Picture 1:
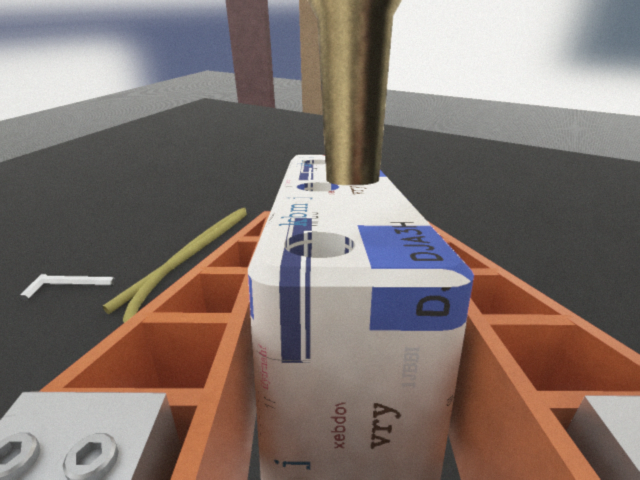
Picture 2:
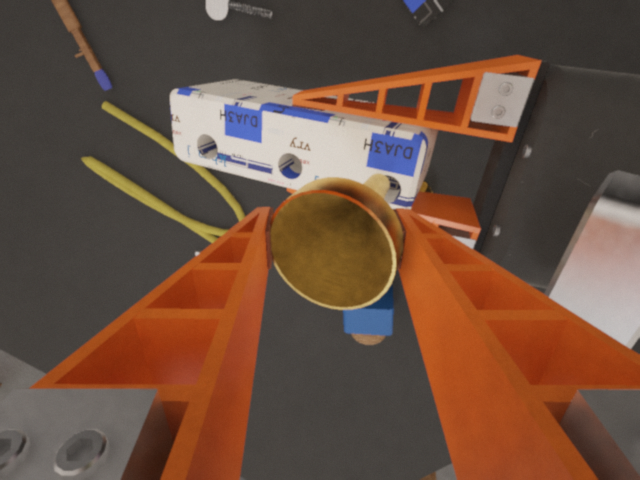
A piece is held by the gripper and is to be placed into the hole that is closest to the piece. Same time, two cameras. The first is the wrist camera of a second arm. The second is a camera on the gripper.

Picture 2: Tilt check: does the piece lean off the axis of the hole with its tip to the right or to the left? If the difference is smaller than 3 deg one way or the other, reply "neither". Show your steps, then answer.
Tip at (378, 184)
50 mm back along its center line: (335, 243)
If it were straight, that would be at (336, 240)
The difference has a component of 0.8 px to the left
At about 3.41 px/mm, that's 0.8 / 3.41 = 0.2 mm
Its rear end leans asin(0.2 / 50) = 0° that way
Answer: neither
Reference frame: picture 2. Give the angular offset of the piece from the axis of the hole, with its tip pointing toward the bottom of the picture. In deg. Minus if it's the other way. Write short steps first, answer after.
Tip at (378, 184)
50 mm back along its center line: (335, 243)
If it were straight, that would be at (336, 240)
The difference has a component of 3.6 px toward the bottom of the picture
At about 3.11 px/mm, that's 3.6 / 3.11 = 1.2 mm
Its rear end leans asin(1.2 / 50) = 1° that way, so its tip points toward the top of the picture
Answer: -1
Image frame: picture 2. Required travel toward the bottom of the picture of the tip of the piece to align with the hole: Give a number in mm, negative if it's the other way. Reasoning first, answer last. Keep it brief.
Tip at (378, 184), hole at (386, 189)
Gap along the axis ≈ 10.7 mm
Pushed straight in, it lands at (384, 175)
Its miss has a component of 12.9 px toward the top of the picture
Scale that way ≈ 2.29 px/mm
Offset = 12.9 / 2.29 = 5.6 mm
Answer: +5.6
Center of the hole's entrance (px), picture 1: (319, 243)
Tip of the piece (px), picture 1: (352, 180)
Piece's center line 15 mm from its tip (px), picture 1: (354, 83)
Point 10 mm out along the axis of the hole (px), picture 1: (320, 186)
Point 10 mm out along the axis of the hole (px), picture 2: (380, 197)
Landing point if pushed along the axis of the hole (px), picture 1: (350, 240)
